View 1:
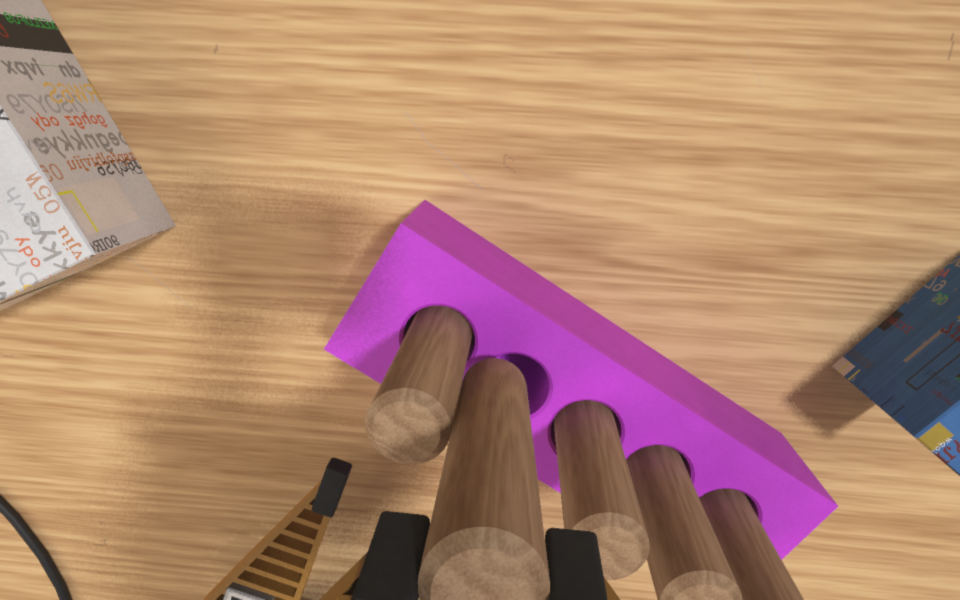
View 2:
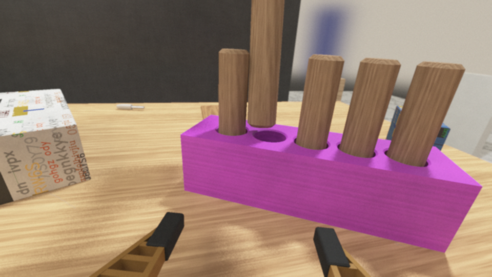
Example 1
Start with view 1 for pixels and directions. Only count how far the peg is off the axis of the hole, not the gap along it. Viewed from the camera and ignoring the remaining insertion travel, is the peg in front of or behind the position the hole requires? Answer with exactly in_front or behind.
in_front
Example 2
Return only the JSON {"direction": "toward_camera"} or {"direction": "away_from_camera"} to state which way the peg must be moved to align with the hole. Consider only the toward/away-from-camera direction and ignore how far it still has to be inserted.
{"direction": "away_from_camera"}
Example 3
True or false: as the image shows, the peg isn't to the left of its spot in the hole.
False
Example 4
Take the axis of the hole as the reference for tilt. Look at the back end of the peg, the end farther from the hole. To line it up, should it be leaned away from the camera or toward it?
Away
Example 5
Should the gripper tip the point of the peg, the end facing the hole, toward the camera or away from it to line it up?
Toward the camera
